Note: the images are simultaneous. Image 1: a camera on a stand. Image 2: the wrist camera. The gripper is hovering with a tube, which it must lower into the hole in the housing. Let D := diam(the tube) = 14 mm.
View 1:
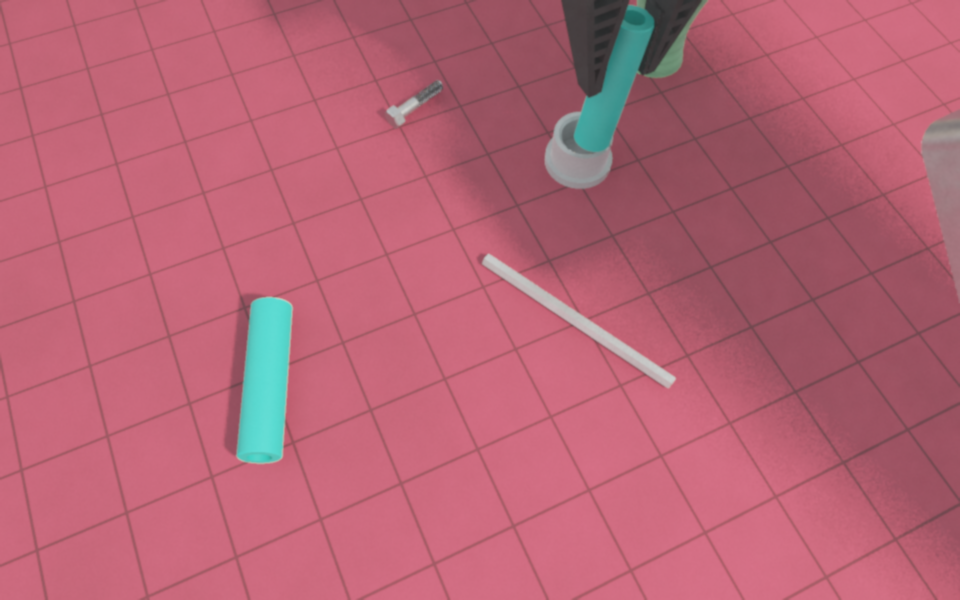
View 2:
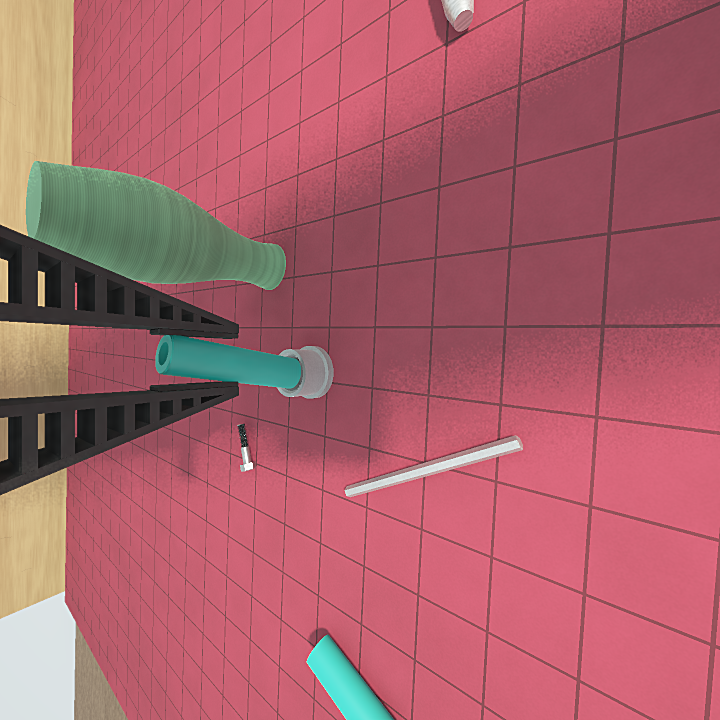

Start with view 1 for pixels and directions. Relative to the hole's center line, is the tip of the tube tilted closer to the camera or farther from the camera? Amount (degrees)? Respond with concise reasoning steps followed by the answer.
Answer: If it were straight, the tube would be seen about 40° from end-on
It's seen about 48° from end-on
Its back end leans 48 - 40 = 8° farther from the camera, so its tip points closer to the camera
Answer: 8° closer
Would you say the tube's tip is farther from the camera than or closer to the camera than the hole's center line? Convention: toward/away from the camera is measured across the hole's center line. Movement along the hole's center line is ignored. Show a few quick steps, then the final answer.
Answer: View 1: tip at (592, 138), hole at (583, 134)
View 2: tip at (291, 373), hole at (288, 373)
Let g be the gap along the axis, d the offset away from view 1's camera, and s the offset to the right in view 1
s ≈ 3.5 mm
In view 1 it looks -0.8 mm out along the axis: 0.64 g + 0.76 d - 0.01 s = -0.8
In view 2 it looks 0.1 mm across the axis (down is positive): -0.7 d - 0.71 s = 0.1
Solving: g = 3.2 mm, d = -3.7 mm
Answer: Closer
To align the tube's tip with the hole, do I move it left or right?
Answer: Left
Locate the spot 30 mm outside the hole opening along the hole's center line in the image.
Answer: (595, 79)
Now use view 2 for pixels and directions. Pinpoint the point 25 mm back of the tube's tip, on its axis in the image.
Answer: (241, 365)
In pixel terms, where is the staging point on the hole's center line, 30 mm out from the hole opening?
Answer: (231, 375)
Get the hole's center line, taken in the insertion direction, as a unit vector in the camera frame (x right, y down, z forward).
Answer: [0.60, 0.00, 0.80]
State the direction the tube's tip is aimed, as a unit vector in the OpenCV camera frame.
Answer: [0.63, 0.15, 0.76]
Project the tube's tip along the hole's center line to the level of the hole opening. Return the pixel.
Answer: (296, 373)
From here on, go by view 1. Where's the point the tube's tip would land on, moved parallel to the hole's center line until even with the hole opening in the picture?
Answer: (590, 144)
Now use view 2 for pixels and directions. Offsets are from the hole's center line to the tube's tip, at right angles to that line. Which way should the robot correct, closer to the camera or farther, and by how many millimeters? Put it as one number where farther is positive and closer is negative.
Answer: +5.2 mm
